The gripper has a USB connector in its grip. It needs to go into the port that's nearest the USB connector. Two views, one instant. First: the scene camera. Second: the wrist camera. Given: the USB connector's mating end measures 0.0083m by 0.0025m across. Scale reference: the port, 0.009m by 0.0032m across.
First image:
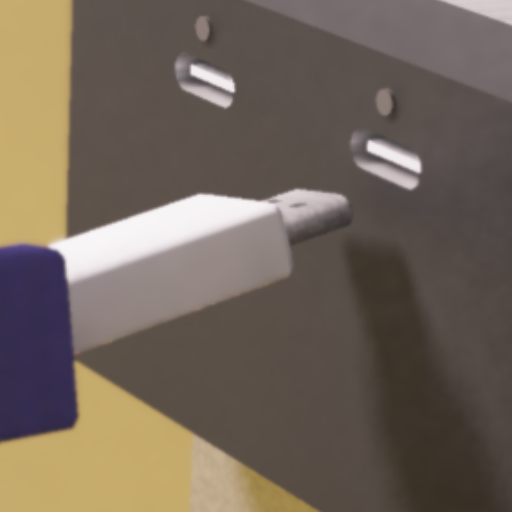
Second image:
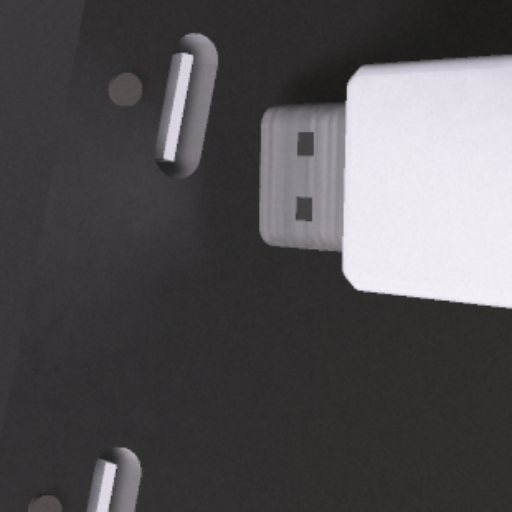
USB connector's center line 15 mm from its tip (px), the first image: (159, 264)
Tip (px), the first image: (324, 206)
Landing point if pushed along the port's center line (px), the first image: (356, 201)
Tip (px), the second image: (272, 175)
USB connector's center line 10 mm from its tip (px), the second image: (432, 178)
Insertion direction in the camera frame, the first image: [0.85, -0.12, 0.52]
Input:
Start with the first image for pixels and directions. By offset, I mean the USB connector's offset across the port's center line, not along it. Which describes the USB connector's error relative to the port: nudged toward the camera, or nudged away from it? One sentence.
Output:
It's nudged away from the camera.
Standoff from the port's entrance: 3.0 mm
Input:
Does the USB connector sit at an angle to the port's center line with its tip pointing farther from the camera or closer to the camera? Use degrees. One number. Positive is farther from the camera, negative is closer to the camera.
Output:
-3
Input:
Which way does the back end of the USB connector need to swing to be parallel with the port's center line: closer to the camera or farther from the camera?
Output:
Closer
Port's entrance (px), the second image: (186, 106)
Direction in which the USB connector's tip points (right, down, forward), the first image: [0.84, -0.28, 0.47]
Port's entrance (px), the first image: (385, 157)
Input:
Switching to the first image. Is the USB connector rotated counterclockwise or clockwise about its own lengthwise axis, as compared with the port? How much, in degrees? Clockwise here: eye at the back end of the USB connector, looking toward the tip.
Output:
12° counterclockwise
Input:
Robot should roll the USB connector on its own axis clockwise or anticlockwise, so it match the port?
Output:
clockwise
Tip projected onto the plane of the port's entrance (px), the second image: (238, 175)
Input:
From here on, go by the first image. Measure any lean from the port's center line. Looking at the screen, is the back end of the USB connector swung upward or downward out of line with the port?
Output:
downward
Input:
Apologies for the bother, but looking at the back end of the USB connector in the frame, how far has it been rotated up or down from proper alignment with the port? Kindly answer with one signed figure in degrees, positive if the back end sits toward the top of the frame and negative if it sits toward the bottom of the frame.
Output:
-9°
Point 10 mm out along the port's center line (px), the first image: (275, 173)
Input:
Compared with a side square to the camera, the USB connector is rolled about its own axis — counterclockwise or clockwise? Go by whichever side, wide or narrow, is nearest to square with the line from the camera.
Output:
Clockwise
